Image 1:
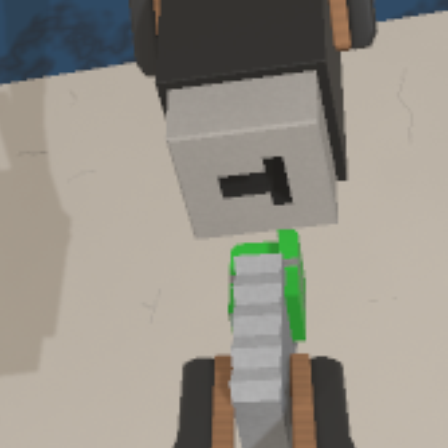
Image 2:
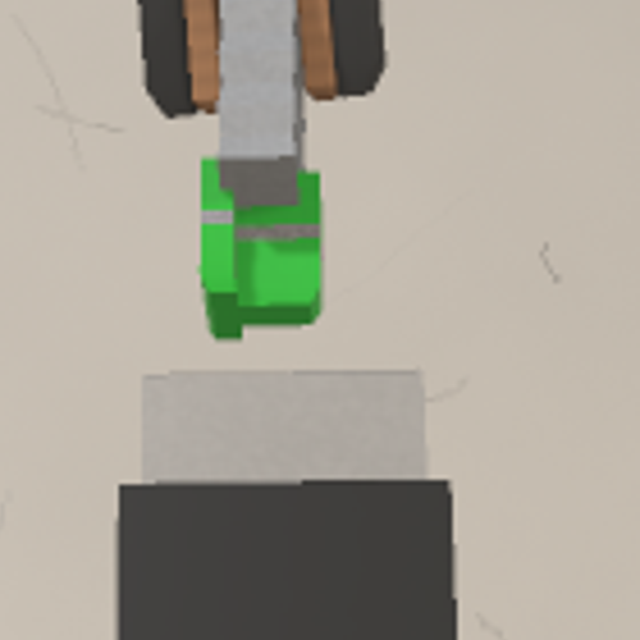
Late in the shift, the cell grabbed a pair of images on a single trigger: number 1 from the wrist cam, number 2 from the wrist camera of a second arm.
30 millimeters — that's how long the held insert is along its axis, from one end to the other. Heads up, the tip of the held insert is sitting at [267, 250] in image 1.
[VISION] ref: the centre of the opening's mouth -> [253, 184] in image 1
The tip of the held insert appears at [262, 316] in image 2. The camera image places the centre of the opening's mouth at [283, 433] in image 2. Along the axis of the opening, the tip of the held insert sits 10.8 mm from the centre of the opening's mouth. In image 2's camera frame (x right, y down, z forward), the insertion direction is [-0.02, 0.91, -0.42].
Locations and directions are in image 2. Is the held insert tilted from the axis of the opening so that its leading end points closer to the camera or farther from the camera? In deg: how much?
0.4° farther

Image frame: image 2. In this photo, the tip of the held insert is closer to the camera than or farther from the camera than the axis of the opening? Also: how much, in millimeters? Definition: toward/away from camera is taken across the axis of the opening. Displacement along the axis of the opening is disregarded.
1 mm farther

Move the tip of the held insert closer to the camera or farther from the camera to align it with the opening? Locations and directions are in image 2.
closer

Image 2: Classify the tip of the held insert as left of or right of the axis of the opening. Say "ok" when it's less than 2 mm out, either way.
ok

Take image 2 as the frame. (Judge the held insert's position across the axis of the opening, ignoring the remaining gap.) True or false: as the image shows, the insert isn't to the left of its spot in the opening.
False
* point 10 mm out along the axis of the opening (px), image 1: [254, 240]
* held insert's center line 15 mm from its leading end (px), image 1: [265, 343]
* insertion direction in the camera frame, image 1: [0.06, -0.73, 0.68]
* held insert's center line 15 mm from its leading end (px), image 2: [263, 149]
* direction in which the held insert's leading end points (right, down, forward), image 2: [-0.03, 0.91, -0.41]
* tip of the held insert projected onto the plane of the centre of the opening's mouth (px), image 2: [263, 441]
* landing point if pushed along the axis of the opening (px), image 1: [266, 189]
